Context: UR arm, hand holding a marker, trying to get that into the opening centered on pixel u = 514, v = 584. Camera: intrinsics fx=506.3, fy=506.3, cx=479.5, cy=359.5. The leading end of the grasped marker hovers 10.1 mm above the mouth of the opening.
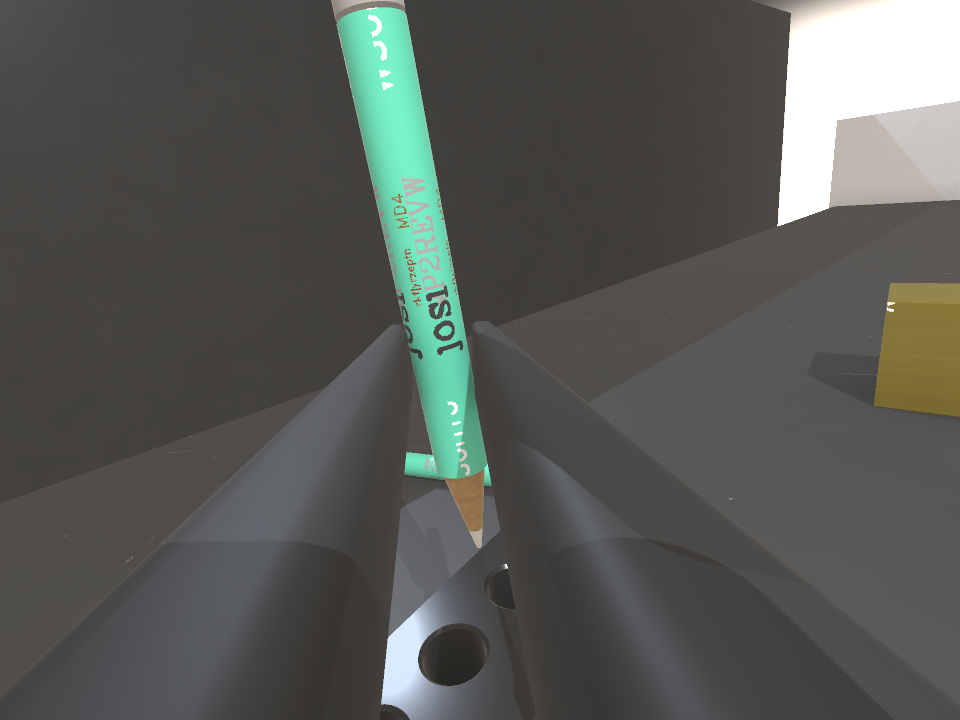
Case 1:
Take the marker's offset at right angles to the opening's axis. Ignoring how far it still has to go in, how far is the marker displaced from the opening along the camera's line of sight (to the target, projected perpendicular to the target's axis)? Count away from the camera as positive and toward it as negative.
+4.7 mm
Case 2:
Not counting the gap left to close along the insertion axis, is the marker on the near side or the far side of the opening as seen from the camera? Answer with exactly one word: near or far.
far
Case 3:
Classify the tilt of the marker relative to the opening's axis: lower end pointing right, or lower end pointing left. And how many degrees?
right, 2.6°
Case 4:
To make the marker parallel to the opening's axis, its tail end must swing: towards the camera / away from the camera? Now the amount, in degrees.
0.0°
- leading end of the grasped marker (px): (479, 546)
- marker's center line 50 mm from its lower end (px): (444, 377)
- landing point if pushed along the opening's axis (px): (483, 576)
